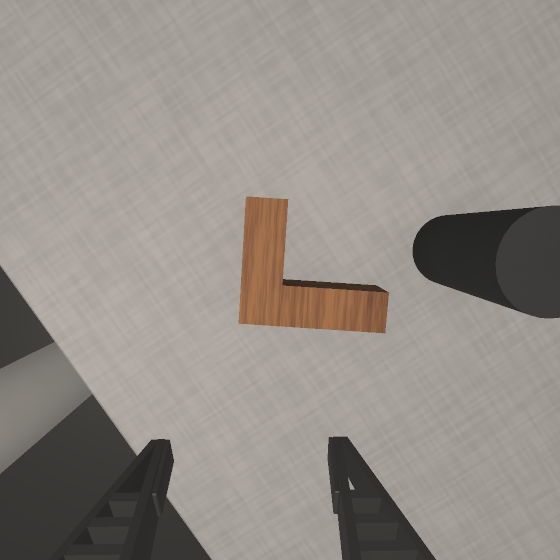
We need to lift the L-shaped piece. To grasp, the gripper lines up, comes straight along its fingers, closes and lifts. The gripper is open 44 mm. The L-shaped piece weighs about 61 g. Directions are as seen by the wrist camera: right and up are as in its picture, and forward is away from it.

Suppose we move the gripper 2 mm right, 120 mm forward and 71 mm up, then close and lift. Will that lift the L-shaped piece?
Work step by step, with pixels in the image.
Open fingertips: (226, 237) and (308, 235)
Their height above the table: 39 mm
Way in: clear.
Between the pads: nothing. They close 3 mm short of it.
Answer: No.
